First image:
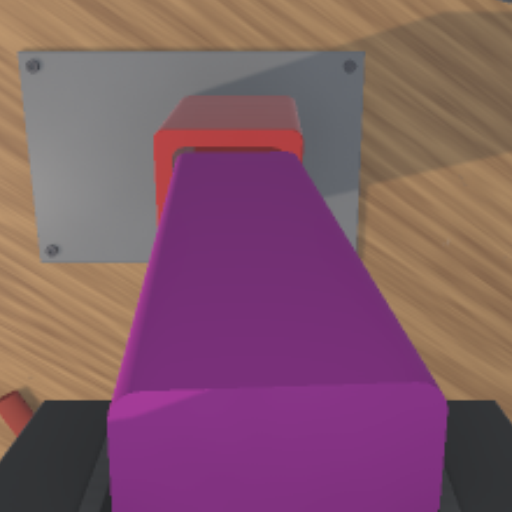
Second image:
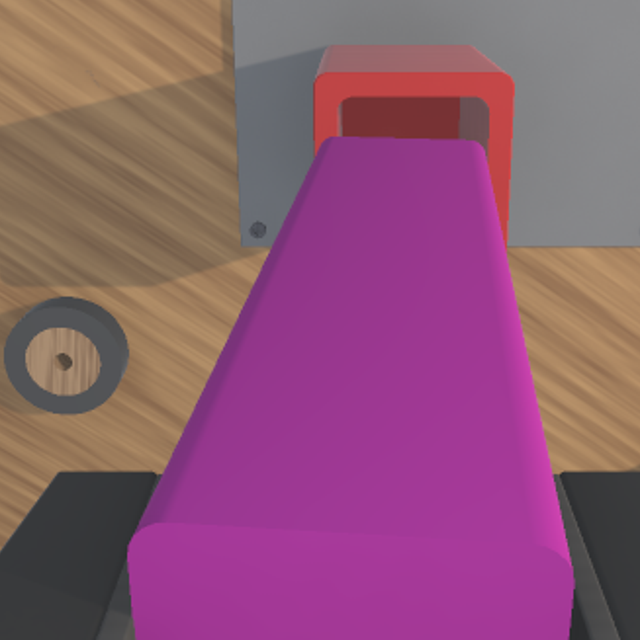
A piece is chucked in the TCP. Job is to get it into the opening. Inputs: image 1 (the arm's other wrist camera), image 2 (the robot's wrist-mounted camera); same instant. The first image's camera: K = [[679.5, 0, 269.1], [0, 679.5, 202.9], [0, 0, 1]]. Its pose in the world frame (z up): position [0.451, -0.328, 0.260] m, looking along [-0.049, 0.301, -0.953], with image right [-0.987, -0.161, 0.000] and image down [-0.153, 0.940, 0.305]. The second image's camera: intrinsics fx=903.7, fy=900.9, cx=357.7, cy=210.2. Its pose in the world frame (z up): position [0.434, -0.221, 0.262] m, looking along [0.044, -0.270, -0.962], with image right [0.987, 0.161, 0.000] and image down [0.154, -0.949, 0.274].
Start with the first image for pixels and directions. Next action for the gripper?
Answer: Tilt the piece's rear end 4 degrees left and 3 degrees to the far side, pivoting on its tip. Shift the piece 3 mm left and 5 mm to the far side. Then push it straight in.
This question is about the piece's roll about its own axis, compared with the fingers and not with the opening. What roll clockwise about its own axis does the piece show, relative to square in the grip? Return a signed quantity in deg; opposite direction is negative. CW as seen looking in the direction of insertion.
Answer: 1
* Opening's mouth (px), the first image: x=229, y=201
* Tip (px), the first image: x=238, y=212
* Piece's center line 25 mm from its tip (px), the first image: x=241, y=241
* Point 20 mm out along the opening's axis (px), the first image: x=225, y=223
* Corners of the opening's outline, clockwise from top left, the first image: x=171, y=147, x=285, y=147, x=284, y=253, x=175, y=253
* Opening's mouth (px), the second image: x=412, y=171
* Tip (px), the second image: x=400, y=217
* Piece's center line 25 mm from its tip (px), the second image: x=395, y=263
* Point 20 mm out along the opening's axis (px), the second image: x=418, y=193
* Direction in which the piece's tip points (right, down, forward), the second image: [0.08, -0.32, 0.95]
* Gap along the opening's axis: 23 mm
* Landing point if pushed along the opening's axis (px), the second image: x=395, y=189
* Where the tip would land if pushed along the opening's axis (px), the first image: x=241, y=188
